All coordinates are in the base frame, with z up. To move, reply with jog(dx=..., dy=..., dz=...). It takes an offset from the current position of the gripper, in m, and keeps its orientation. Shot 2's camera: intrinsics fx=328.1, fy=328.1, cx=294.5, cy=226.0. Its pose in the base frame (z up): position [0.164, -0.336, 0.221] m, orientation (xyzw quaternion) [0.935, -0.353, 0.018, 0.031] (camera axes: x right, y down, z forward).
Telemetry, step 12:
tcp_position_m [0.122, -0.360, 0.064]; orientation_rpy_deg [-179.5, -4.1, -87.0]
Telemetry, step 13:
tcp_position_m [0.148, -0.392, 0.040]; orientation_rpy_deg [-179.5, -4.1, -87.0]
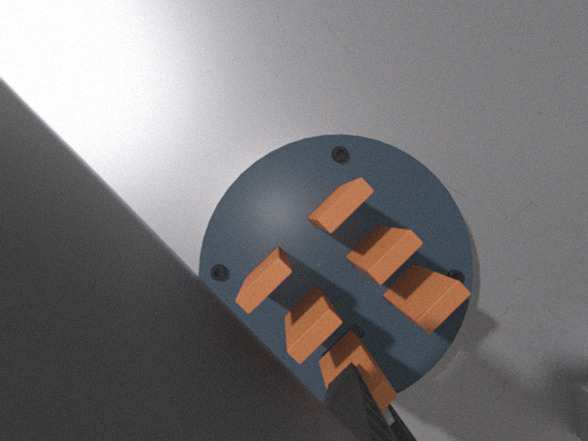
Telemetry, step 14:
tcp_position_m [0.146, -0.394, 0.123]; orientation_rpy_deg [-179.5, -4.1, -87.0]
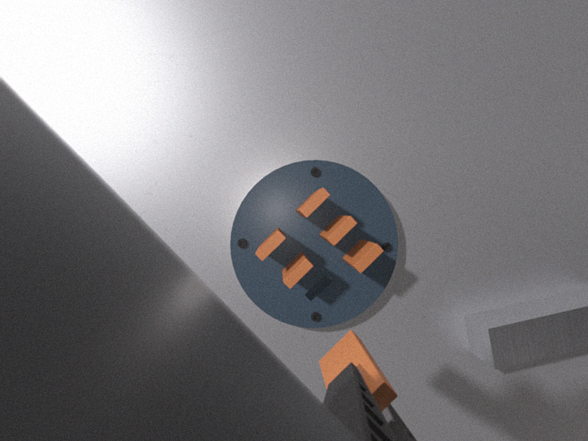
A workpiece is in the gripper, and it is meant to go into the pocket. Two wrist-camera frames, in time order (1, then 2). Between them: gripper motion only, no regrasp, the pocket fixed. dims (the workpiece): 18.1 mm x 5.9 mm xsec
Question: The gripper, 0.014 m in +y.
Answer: jog(dx=0.000, dy=0.014, dz=0.000)
